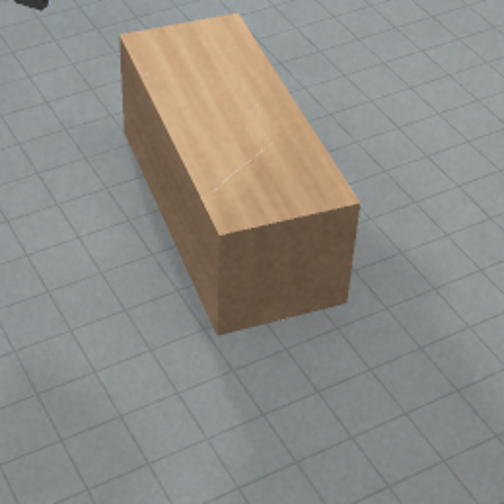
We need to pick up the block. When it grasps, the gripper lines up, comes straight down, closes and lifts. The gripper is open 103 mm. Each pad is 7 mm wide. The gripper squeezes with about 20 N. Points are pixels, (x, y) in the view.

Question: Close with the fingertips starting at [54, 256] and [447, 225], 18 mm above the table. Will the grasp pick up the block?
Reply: Yes
